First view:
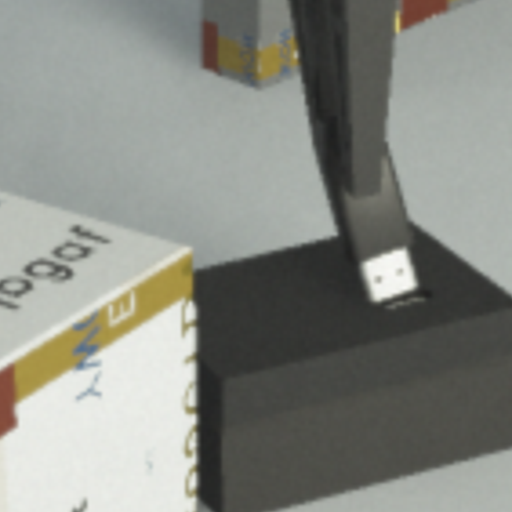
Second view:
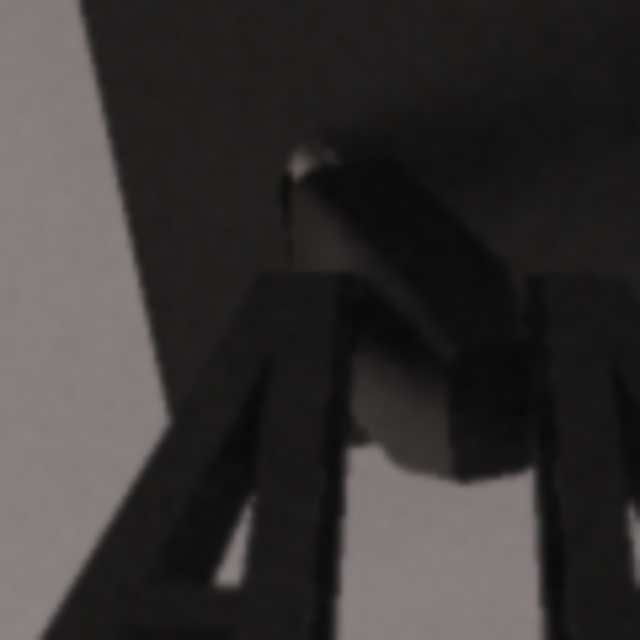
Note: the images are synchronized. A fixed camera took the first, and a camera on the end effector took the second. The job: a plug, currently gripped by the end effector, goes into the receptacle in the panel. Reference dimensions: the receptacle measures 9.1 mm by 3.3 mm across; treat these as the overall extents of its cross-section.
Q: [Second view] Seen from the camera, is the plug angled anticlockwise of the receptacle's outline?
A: No
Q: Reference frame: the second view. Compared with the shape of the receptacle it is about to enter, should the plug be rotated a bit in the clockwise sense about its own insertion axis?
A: No
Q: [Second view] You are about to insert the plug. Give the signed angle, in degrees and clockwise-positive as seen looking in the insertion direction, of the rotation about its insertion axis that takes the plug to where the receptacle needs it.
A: -8.7°
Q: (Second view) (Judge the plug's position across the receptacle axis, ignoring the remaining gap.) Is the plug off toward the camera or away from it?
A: toward
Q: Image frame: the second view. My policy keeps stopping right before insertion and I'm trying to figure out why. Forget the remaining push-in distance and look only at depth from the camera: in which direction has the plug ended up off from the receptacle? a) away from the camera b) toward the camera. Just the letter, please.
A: b
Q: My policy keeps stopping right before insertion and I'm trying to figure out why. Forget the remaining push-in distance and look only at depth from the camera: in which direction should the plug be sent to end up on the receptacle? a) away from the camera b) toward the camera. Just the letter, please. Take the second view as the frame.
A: a
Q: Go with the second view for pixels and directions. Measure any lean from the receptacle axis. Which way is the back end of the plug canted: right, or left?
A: It's canted right.
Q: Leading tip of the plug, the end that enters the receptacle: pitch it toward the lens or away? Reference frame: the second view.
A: Toward the lens
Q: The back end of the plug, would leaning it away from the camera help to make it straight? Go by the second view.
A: Yes
